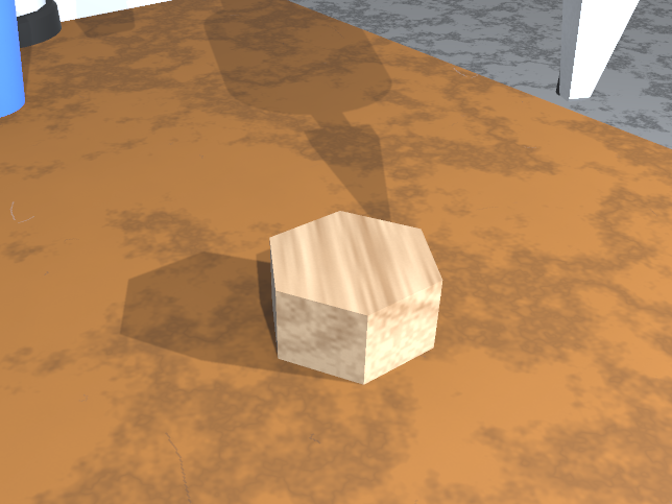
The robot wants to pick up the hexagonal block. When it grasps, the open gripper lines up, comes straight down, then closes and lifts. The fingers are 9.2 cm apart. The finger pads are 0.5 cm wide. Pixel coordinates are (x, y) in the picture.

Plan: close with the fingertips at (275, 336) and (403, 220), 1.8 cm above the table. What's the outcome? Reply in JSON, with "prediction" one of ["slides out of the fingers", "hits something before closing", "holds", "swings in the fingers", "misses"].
{"prediction": "holds"}
